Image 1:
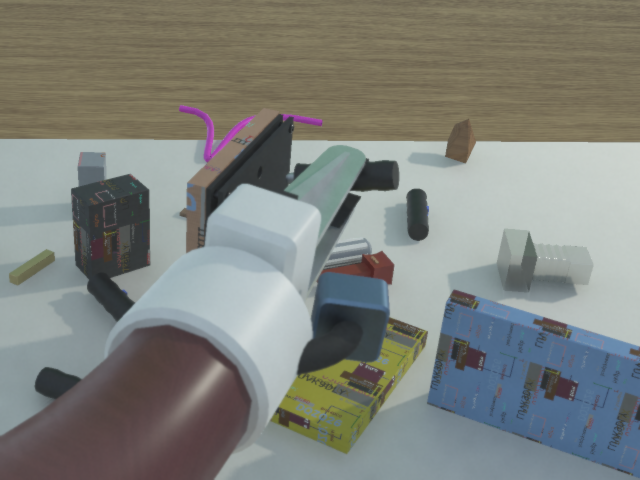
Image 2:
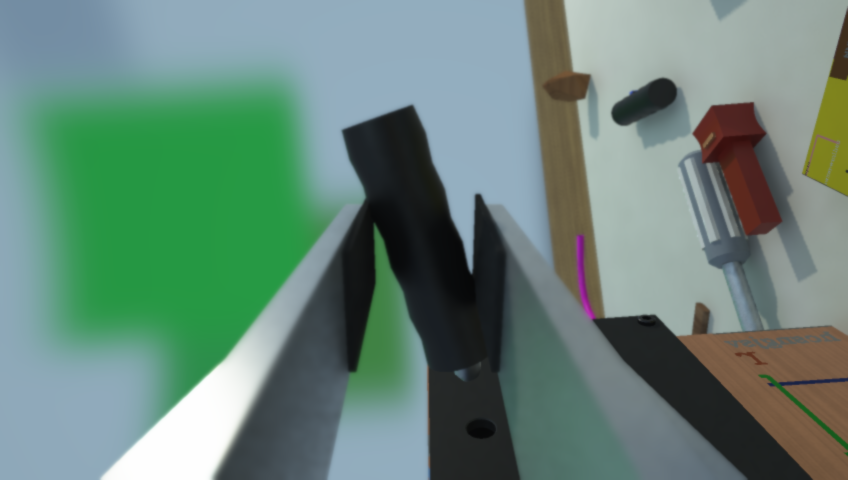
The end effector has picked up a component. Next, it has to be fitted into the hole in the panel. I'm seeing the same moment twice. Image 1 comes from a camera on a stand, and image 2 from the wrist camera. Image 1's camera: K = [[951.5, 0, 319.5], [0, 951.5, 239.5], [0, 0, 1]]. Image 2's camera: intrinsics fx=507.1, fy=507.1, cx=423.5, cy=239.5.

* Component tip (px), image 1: (287, 178)
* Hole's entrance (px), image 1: (259, 172)
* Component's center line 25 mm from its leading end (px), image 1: (327, 177)
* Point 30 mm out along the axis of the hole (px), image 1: (307, 183)
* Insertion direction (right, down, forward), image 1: [-0.94, -0.24, 0.23]
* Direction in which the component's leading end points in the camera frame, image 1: [-0.95, 0.01, 0.31]
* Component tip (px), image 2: (470, 375)
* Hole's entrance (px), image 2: (481, 427)
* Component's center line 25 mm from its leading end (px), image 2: (437, 285)
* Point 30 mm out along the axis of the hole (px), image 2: (475, 326)
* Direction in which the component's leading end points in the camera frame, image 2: [0.33, 0.91, 0.24]
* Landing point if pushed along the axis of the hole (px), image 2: (473, 437)
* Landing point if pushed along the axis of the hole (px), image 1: (257, 171)
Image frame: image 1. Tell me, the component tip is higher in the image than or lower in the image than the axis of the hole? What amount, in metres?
Higher, 0.0002 m
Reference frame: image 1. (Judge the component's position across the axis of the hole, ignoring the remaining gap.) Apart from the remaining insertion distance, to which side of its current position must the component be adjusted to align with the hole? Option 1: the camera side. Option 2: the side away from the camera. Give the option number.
2
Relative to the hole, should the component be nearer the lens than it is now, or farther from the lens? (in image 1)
Farther
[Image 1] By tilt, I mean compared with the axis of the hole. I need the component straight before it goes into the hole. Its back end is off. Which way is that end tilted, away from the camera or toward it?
Toward the camera.
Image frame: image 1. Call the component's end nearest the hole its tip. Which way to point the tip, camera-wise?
Toward the camera.
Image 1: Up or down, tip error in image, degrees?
Down 14.3°
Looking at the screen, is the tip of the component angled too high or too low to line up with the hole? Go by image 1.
Too low
